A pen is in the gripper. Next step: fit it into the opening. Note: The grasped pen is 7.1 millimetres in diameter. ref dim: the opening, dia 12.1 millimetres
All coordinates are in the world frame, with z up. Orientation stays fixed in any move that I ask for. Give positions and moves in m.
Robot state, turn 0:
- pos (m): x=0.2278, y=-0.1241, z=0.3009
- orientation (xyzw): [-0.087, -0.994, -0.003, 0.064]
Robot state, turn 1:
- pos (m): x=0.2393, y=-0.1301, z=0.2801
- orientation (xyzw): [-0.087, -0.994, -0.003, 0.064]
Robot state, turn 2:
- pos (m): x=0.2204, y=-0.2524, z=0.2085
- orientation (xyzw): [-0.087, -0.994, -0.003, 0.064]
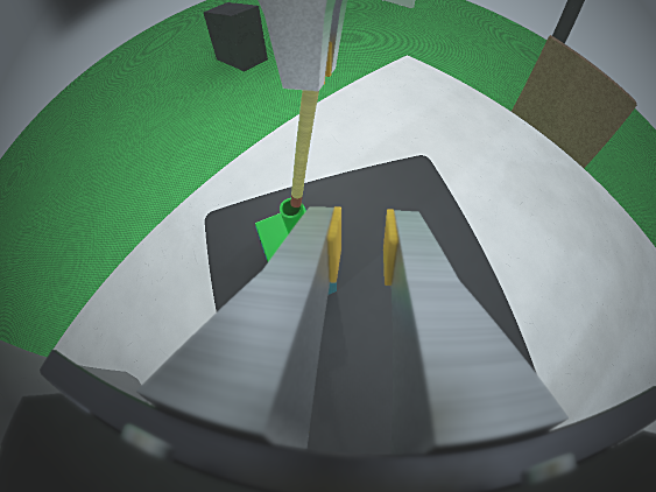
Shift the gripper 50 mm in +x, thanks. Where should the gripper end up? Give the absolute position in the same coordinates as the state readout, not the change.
x=0.2704, y=-0.2524, z=0.2085
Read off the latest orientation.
[-0.087, -0.994, -0.003, 0.064]
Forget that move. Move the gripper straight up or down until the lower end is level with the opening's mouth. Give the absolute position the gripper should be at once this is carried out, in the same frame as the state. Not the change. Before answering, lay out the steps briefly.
Now at x=0.2204, y=-0.2524, z=0.2085
Move by x=0.0000, y=0.0000, z=-0.0006
x: 0.2204 + 0.0000 = 0.2204
y: -0.2524 + 0.0000 = -0.2524
z: 0.2085 - 0.0006 = 0.2079
Answer: x=0.2204, y=-0.2524, z=0.2079
